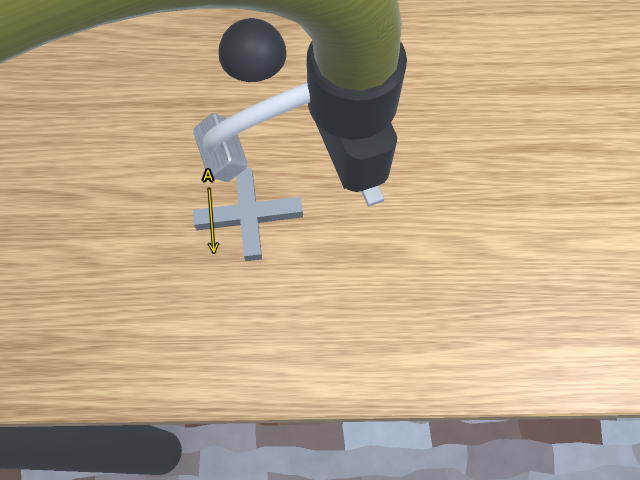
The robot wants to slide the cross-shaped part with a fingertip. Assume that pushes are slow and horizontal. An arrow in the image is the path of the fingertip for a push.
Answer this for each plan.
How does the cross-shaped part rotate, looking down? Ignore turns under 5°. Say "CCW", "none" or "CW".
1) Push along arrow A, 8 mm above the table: CCW
